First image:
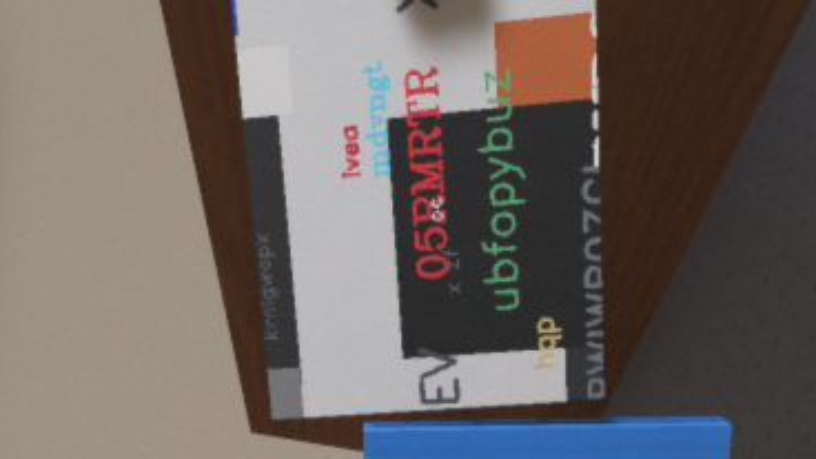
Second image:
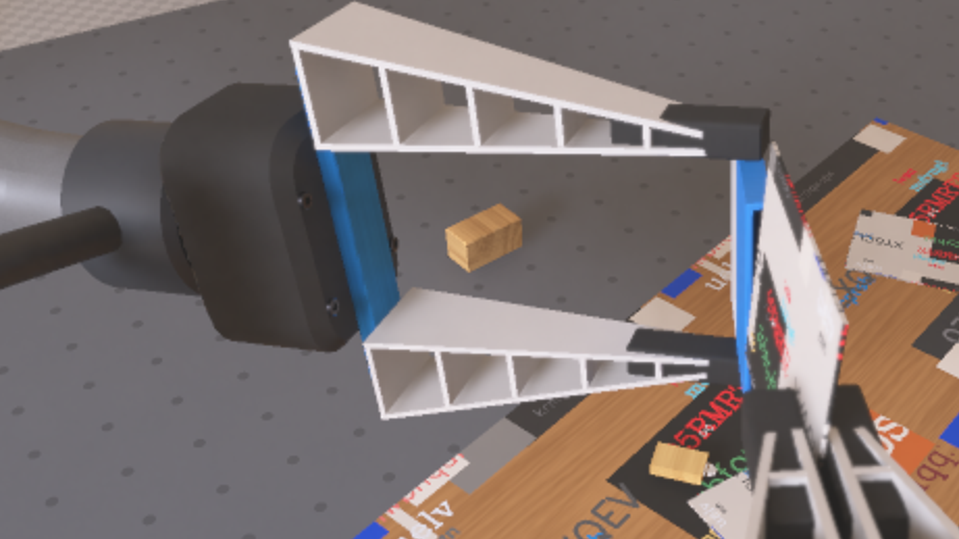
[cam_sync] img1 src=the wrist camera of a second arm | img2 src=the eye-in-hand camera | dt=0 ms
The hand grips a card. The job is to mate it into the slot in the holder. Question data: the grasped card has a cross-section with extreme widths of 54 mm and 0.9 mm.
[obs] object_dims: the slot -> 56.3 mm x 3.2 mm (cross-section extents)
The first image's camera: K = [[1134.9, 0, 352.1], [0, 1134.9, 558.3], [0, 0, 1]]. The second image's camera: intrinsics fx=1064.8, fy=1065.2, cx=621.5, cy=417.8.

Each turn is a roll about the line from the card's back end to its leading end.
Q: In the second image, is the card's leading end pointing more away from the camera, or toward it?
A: Away
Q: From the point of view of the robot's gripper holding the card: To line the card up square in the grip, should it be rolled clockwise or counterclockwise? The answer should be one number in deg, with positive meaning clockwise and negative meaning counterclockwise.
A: -6
